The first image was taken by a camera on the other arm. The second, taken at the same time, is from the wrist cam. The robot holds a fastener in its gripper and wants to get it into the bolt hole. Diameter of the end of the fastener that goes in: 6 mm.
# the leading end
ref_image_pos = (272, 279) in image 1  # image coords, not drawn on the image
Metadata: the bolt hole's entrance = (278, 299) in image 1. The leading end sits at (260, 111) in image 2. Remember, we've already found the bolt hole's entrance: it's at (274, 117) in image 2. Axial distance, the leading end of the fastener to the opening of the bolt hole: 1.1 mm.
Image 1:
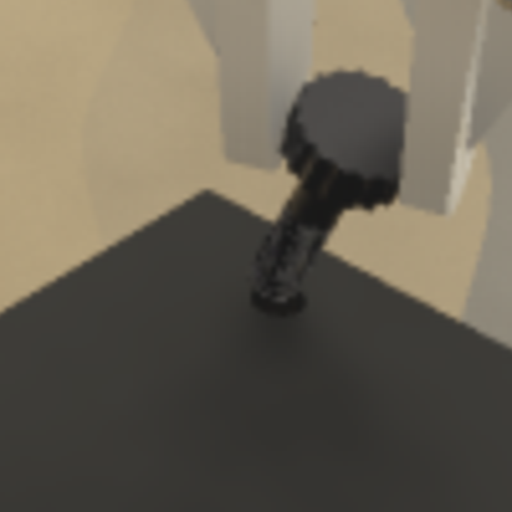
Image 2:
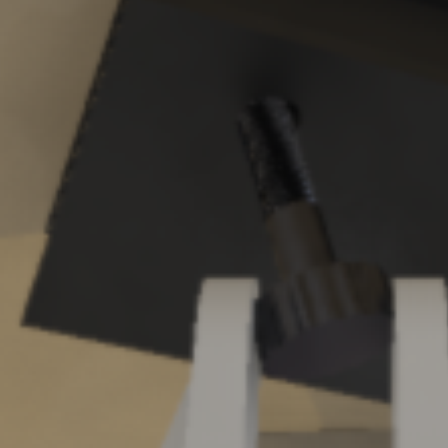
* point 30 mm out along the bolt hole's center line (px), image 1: (311, 67)
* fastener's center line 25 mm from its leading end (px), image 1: (352, 143)
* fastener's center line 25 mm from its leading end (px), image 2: (323, 316)
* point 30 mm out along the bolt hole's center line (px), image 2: (257, 345)
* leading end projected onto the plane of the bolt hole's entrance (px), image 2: (261, 104)
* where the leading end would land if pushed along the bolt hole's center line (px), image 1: (271, 286)
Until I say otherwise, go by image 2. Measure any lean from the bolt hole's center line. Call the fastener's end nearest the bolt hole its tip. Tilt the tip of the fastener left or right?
Right
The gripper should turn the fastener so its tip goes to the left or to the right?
So the tip goes to the right.
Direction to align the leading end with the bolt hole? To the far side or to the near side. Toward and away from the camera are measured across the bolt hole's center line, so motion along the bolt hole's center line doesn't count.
far side
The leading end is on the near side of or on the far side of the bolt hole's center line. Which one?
near side
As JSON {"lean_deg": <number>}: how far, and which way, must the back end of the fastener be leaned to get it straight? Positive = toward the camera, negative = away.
{"lean_deg": 11}
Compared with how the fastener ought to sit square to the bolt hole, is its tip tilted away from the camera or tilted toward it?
Toward it
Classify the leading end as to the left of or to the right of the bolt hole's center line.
left
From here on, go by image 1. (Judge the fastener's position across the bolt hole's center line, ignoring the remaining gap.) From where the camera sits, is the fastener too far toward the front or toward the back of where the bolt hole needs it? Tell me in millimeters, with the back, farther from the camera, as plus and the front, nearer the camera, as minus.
+2.2 mm
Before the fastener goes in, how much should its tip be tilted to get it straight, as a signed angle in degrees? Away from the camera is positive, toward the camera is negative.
-16°
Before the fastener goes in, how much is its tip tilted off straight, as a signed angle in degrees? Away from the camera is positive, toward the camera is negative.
+16°
